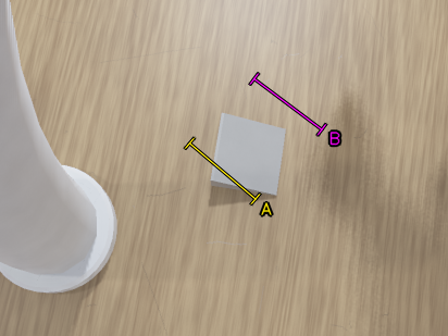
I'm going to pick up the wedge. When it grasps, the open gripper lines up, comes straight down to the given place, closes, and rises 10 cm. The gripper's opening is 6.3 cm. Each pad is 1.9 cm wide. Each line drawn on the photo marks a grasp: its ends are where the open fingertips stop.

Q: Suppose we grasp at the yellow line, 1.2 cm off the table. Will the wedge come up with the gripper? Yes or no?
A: No
